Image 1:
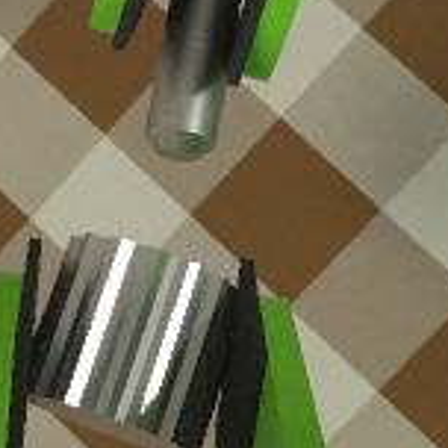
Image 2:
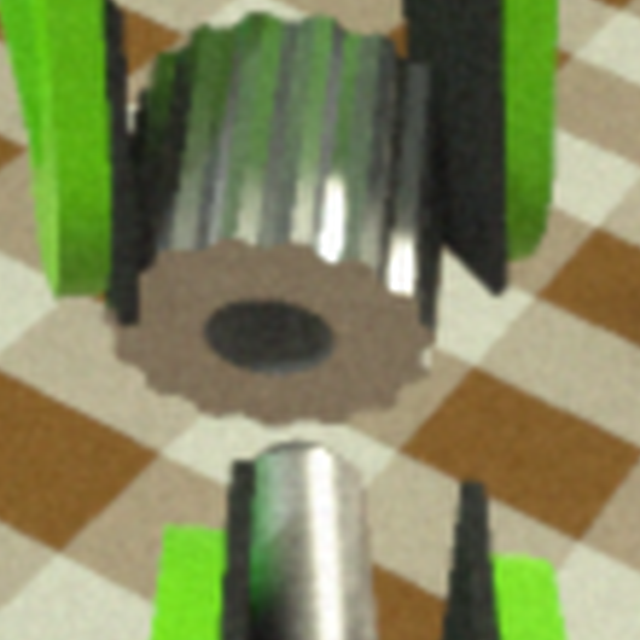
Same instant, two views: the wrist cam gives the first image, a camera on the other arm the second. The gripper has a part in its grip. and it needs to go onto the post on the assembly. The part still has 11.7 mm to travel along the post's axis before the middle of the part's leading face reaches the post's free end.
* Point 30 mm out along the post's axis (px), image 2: (268, 54)
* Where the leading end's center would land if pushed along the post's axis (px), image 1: (177, 167)
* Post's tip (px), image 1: (177, 155)
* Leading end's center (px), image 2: (269, 337)
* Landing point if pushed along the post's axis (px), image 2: (278, 504)
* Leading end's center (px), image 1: (158, 270)
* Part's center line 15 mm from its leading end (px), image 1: (113, 402)
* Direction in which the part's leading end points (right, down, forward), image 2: [-0.10, 0.79, -0.61]
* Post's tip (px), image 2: (294, 460)
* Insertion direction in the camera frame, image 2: [0.04, 0.80, -0.60]
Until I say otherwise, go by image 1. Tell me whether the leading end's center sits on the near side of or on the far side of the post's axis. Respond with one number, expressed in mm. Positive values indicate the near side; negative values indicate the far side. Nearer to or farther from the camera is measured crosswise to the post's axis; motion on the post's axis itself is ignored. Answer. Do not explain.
-4.9
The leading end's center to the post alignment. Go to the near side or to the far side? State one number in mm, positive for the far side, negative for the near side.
-4.9
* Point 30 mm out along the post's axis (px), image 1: (125, 435)
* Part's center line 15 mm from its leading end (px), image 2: (291, 145)
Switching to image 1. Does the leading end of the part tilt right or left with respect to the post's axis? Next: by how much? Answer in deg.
Right, 8°
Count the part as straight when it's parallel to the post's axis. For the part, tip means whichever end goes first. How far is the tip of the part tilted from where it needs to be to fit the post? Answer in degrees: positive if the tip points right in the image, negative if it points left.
+8°
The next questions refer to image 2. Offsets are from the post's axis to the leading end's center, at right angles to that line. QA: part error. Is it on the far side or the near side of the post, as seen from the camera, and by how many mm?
Far side, 4.8 mm
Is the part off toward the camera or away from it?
away
